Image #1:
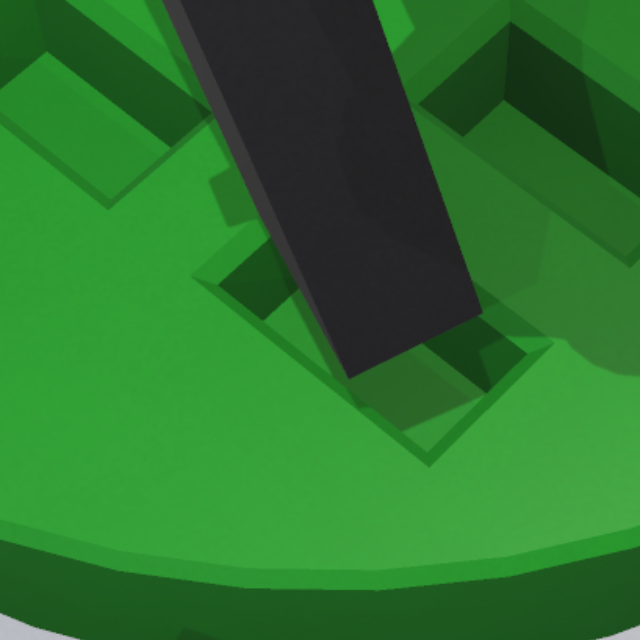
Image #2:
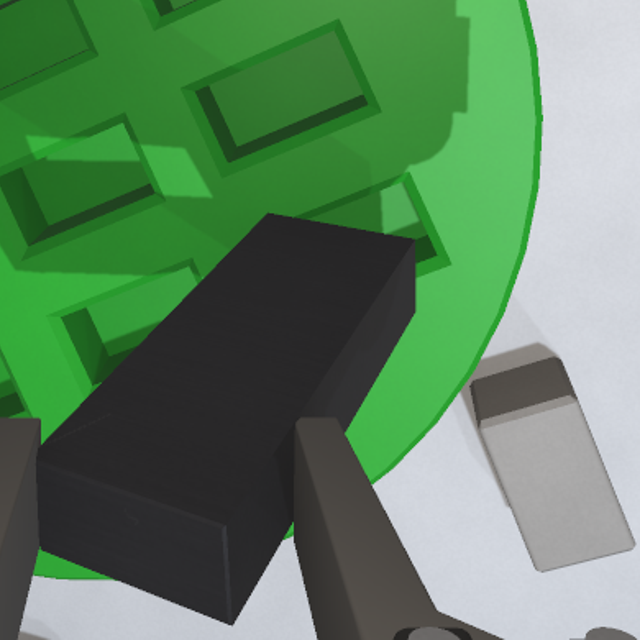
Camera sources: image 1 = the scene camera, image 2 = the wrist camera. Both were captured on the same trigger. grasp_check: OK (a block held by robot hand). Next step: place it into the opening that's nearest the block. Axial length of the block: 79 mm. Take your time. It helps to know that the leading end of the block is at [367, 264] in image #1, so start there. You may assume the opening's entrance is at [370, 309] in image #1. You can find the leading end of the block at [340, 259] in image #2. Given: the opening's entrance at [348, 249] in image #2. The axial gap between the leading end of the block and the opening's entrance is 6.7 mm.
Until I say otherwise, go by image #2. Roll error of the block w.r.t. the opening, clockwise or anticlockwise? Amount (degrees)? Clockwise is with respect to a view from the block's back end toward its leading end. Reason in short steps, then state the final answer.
Across its leading end, its midline runs from [270, 246] to [416, 274]
Matched to the opening, that would run from [277, 275] to [408, 243]
So it's rolled about 25° clockwise
Answer: clockwise, 25°
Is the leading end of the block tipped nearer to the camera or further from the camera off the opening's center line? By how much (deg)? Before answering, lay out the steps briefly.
Leading end at [340, 259]
50 mm back along its center line: [225, 410]
If it were straight, that would be at [330, 375]
The difference has a component of 60.1 px further from the camera
At about 6.42 px/mm, that's 60.1 / 6.42 = 9.4 mm
Its back end leans asin(9.4 / 50) = 11° that way, so its leading end points nearer to the camera
Answer: nearer, 11°
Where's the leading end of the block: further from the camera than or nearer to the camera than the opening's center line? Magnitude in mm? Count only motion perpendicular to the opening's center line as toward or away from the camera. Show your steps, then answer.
Image #2: leading end at [340, 259], opening at [348, 249]
Image #1: leading end at [367, 264], opening at [370, 309]
Let g be the gap along the axis, d the offset away from image #2's camera, and s the offset to the right in image #2
s ≈ -1.3 mm
In image #2 it looks 2.0 mm out along the axis: 0.32 g + 0.95 d + 0.01 s = 2.0
In image #1 it looks 4.7 mm out along the axis: 0.53 g - 0.26 d - 0.81 s = 4.7
Solving: g = 6.8 mm, d = -0.2 mm
Answer: nearer, 0.2 mm
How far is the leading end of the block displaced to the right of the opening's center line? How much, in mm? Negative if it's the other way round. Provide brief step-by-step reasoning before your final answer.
Leading end at [340, 259], opening at [348, 249]
Gap along the axis ≈ 6.7 mm
Pushed straight in, it lands at [341, 248]
Its miss has a component of 6.8 px to the left
Scale that way ≈ 5.14 px/mm
Offset = 6.8 / 5.14 = 1.3 mm
Answer: -1.3
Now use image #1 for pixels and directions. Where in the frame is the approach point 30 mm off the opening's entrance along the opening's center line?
[367, 137]
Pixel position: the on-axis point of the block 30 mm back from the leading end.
[273, 34]
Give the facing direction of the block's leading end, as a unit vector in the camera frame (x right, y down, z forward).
[0.28, 0.60, 0.75]
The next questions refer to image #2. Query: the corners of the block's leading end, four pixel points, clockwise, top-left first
[268, 211], [416, 238], [416, 310], [271, 279]
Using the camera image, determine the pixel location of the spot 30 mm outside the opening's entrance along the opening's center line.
[344, 307]
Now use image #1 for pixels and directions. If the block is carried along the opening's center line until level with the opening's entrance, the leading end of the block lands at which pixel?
[367, 298]
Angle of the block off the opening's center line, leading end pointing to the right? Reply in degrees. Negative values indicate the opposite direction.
16
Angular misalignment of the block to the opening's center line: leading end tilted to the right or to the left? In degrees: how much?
right, 16°
